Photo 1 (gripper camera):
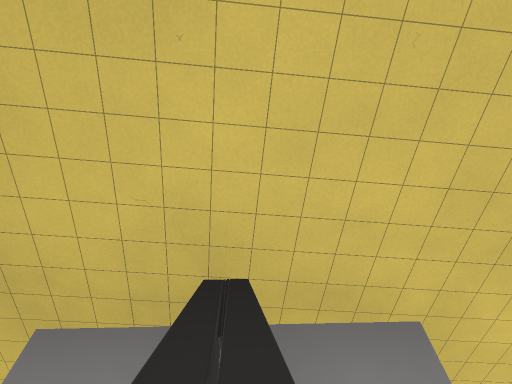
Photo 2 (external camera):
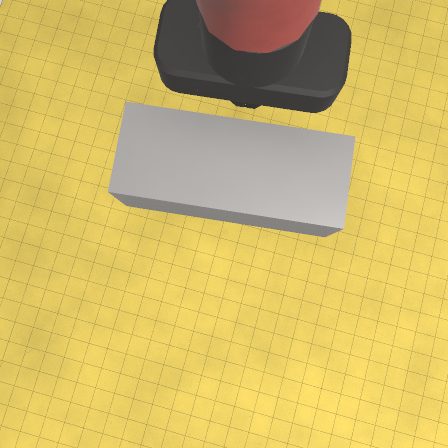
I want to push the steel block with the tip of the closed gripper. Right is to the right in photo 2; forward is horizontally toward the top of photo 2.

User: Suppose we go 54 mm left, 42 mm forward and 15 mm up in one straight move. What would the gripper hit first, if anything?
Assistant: Nothing
